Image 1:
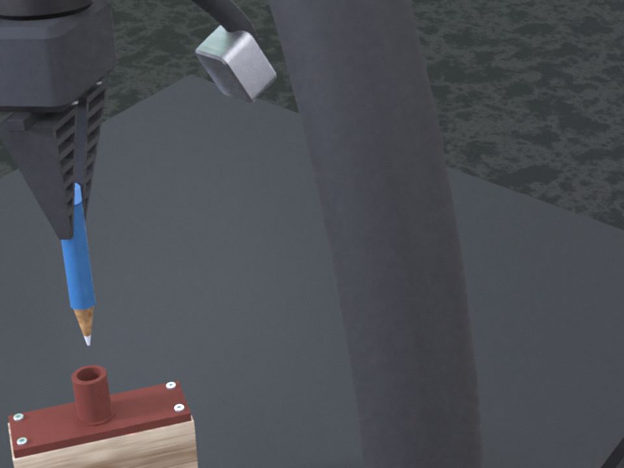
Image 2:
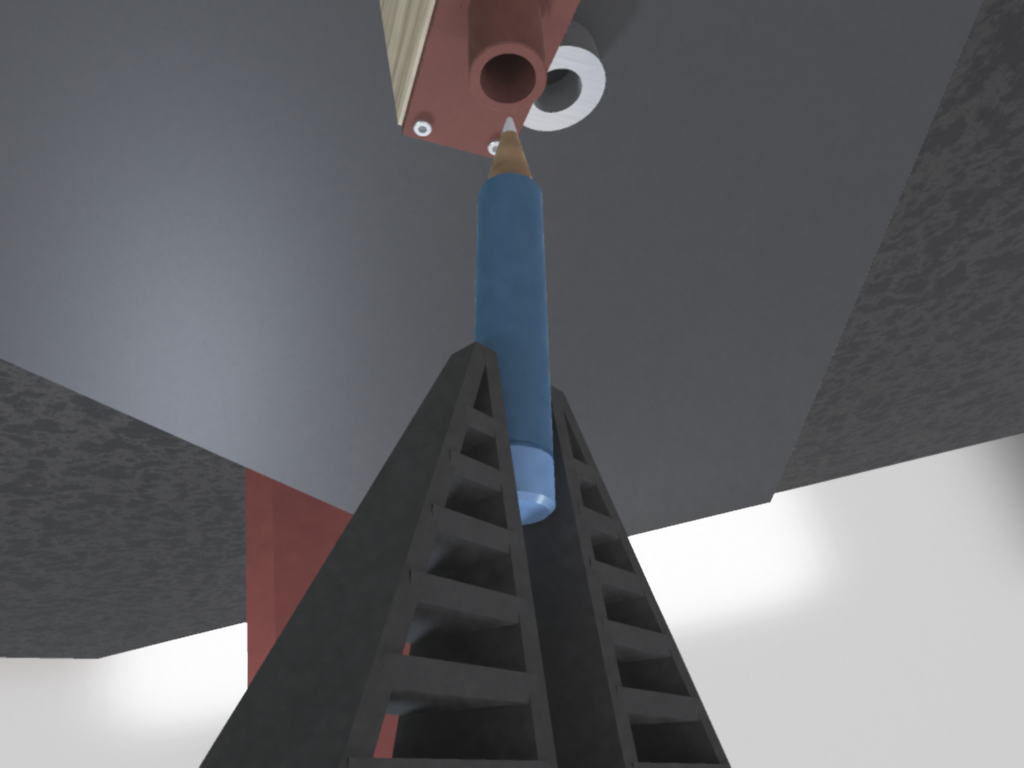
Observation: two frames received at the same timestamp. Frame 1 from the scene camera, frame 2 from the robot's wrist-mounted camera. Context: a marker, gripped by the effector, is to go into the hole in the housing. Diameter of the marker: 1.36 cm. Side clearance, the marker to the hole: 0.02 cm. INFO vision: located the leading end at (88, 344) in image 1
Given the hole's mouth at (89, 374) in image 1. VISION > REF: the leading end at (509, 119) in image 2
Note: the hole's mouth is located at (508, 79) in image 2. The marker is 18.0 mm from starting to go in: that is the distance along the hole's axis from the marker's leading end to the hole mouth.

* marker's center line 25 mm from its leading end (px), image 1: (83, 304)
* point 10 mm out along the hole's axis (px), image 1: (86, 359)
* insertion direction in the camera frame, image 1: [0.05, 0.90, 0.44]
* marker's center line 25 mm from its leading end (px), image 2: (510, 196)
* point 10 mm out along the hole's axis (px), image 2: (509, 106)
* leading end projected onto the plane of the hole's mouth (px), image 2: (506, 69)
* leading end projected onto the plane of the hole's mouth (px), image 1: (92, 372)
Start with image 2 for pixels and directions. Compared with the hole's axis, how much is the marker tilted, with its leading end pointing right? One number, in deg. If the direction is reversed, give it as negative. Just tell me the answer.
+2
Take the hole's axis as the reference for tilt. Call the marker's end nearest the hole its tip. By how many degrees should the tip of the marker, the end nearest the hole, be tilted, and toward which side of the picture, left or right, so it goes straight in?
2° to the left
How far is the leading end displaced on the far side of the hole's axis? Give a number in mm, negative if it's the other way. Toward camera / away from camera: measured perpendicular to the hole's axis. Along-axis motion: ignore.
-2.7
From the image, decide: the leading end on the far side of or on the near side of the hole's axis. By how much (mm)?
2.7 mm to the near side
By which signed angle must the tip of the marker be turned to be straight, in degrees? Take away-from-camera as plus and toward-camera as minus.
-2°
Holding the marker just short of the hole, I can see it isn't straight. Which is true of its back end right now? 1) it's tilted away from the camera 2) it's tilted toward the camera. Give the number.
2
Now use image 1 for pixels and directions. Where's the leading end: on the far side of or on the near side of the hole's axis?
far side
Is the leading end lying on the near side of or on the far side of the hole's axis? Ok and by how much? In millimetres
1.4 mm to the far side
